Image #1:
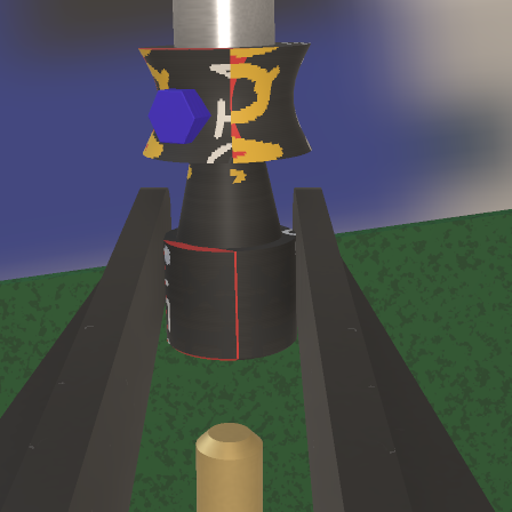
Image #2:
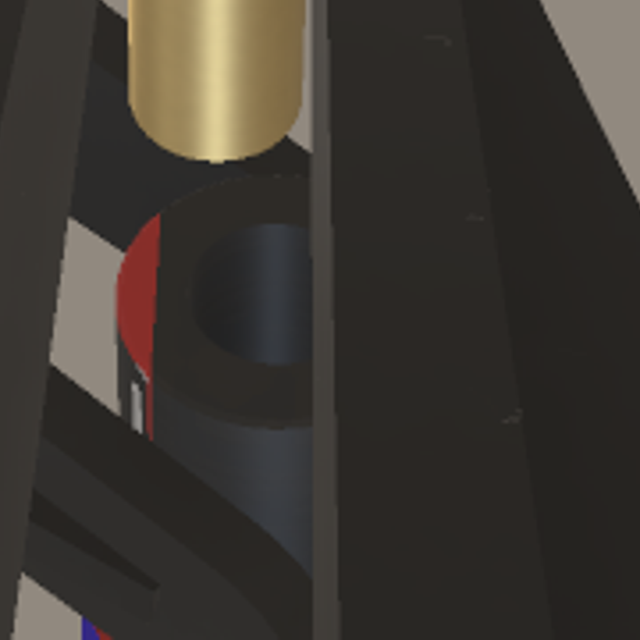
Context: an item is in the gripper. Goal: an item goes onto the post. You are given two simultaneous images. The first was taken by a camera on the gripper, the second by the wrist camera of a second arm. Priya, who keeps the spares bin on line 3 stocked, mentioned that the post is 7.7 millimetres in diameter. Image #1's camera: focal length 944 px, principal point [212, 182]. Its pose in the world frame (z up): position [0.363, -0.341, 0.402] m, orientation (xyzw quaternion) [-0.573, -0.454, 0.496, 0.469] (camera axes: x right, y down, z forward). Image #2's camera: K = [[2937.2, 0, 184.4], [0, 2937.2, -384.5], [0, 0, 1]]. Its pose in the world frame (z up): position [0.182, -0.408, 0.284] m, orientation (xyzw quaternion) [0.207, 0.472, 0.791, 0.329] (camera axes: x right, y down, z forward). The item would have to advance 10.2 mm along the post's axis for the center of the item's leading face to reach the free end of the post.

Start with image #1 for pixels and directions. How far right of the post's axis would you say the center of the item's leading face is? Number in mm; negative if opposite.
0

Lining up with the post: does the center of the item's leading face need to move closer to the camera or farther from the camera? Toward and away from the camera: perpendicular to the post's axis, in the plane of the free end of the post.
Closer

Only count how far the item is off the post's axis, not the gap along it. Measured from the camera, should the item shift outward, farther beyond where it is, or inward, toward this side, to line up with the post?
Inward

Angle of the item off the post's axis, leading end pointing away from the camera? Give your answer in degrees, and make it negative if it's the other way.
-1

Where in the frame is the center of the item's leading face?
[232, 337]

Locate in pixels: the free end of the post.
[229, 432]

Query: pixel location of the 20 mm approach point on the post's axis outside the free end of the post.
[228, 264]

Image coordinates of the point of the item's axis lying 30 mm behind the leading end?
[225, 77]

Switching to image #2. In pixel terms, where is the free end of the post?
[215, 115]

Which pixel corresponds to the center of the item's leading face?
[276, 292]

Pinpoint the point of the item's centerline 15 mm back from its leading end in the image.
[272, 492]

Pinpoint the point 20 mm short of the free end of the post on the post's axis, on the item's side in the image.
[214, 389]

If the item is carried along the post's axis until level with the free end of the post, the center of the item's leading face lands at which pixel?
[280, 146]

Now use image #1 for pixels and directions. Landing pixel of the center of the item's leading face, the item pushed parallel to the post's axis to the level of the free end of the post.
[232, 419]

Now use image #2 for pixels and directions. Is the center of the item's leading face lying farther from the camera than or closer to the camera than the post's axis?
Closer
